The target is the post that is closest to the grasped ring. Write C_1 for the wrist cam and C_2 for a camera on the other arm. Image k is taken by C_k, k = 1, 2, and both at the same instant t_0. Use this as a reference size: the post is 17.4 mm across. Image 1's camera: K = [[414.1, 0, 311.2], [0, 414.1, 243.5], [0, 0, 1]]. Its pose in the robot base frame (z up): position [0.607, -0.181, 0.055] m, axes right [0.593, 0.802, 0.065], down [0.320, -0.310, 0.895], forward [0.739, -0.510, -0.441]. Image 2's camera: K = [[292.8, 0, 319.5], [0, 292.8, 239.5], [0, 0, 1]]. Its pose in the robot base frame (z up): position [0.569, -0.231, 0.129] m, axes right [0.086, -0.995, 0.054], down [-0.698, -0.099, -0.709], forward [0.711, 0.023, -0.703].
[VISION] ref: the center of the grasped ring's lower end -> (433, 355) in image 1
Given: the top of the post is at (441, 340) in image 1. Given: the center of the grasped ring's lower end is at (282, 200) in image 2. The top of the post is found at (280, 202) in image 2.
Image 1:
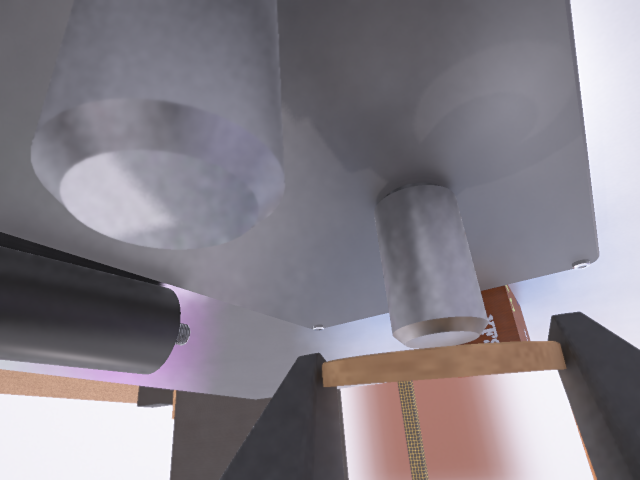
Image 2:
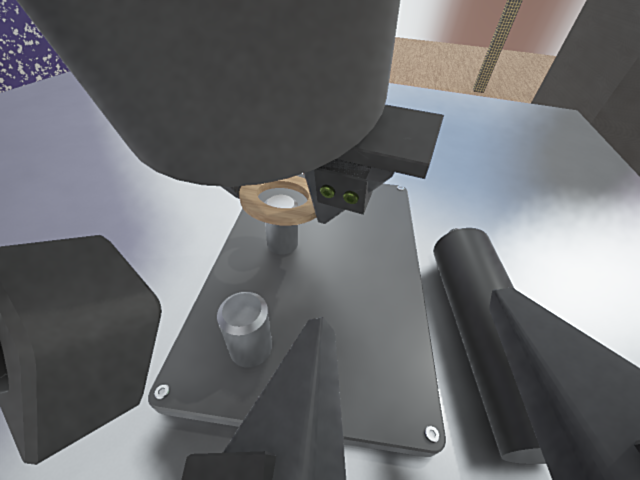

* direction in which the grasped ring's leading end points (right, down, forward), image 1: [-0.07, -0.94, 0.33]
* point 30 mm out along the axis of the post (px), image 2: (277, 146)
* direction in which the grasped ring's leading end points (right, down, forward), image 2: [-0.13, 0.77, 0.63]
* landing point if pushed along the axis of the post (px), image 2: (282, 205)
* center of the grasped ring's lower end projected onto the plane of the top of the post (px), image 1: (430, 340)

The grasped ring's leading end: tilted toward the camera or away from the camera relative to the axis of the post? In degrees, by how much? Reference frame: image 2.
toward, 5°

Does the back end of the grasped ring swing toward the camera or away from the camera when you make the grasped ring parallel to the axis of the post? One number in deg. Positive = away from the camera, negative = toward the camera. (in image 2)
-5

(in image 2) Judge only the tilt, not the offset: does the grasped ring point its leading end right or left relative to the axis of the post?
left

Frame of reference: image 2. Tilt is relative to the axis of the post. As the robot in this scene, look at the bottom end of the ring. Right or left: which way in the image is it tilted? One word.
left

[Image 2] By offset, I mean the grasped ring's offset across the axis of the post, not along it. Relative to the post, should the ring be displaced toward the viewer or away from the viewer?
Away from the viewer

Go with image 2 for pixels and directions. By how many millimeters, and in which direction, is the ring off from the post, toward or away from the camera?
2.0 mm toward the camera
